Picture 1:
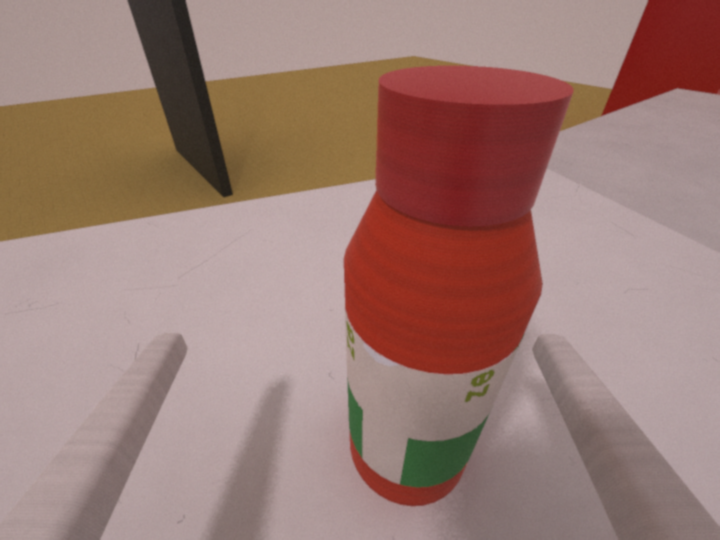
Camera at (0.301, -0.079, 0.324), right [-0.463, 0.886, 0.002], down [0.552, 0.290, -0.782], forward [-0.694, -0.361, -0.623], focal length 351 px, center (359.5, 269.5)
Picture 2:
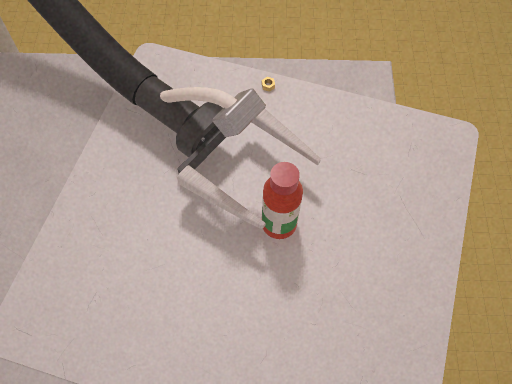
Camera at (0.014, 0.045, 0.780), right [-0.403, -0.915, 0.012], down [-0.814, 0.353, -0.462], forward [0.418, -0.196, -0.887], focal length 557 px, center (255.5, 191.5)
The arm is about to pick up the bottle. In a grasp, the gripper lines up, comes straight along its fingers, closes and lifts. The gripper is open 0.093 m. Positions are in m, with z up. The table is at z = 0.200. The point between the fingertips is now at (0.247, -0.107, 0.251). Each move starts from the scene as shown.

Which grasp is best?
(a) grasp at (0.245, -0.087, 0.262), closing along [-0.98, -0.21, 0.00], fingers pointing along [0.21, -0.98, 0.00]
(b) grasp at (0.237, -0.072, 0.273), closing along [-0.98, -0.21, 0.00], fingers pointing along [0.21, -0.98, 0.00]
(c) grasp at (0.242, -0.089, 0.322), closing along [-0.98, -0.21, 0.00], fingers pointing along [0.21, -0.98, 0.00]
(a)

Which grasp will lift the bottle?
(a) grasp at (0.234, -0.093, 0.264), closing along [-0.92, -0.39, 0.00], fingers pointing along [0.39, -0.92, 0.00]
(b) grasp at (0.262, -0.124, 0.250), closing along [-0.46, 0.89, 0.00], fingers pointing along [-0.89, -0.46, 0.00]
(a)

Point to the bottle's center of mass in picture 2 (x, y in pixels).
(281, 203)

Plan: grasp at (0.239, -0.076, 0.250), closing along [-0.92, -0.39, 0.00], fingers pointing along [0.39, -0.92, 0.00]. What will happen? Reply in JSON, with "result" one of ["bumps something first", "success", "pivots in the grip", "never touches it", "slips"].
{"result": "slips"}

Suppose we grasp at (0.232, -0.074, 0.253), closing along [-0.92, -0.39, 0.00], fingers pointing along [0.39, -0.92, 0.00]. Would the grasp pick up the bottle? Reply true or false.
false

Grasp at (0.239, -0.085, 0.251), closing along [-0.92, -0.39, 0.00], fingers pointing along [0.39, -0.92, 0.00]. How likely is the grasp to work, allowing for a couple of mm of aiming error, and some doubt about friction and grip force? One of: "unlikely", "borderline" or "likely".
borderline

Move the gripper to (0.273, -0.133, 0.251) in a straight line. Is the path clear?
No.
